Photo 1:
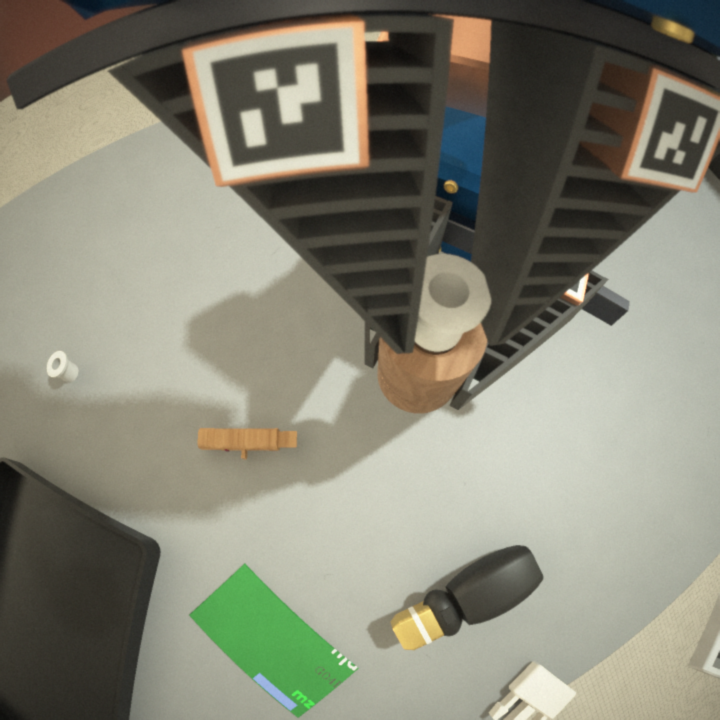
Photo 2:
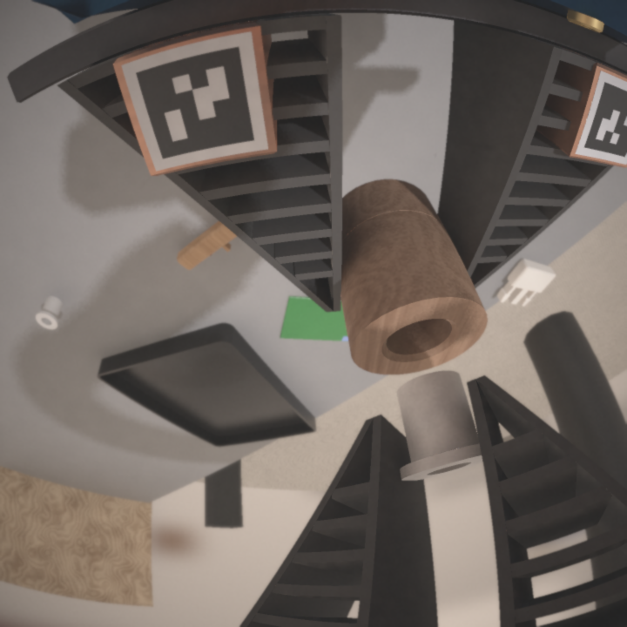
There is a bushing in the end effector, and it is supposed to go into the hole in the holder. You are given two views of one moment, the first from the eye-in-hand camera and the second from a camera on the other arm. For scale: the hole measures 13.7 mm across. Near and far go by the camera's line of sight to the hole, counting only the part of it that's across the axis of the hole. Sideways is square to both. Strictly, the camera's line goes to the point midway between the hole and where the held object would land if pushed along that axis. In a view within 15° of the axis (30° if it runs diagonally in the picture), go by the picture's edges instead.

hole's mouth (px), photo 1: (435, 328)
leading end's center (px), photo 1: (435, 325)
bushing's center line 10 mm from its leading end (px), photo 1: (443, 305)
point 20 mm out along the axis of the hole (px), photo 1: (449, 288)
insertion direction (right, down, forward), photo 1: [0.00, 0.34, 0.94]
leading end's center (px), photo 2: (428, 386)
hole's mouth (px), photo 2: (421, 342)
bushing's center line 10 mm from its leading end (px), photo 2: (441, 434)
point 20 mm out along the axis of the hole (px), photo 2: (447, 439)
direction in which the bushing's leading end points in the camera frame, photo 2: [-0.11, -0.81, 0.57]
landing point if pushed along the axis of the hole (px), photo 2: (418, 350)
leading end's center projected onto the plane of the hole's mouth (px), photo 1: (430, 339)
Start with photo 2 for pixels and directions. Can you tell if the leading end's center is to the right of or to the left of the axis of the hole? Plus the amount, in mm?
1 mm left
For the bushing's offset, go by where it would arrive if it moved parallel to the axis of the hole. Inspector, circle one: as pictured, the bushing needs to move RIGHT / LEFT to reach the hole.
Right
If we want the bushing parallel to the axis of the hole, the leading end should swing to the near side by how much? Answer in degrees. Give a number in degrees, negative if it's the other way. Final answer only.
0
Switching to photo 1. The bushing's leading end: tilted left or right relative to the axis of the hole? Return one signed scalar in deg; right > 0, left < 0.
0
